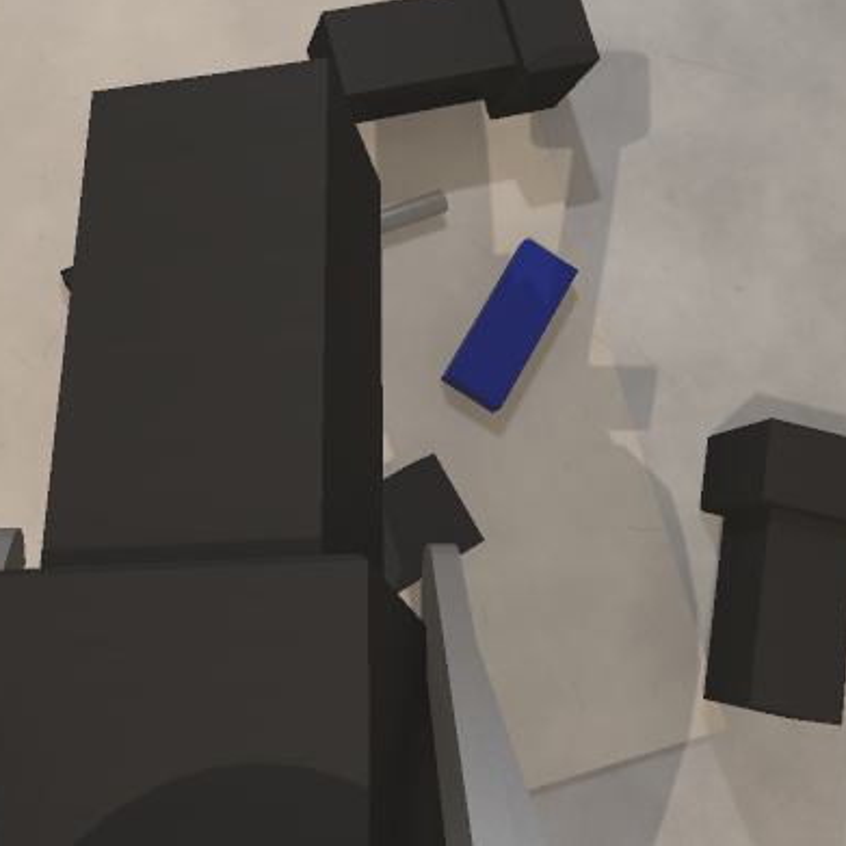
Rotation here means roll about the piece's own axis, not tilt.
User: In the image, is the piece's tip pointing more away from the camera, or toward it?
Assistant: away
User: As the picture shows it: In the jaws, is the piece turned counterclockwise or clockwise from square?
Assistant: counterclockwise
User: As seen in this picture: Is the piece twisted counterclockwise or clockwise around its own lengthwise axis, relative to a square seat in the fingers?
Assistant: counterclockwise
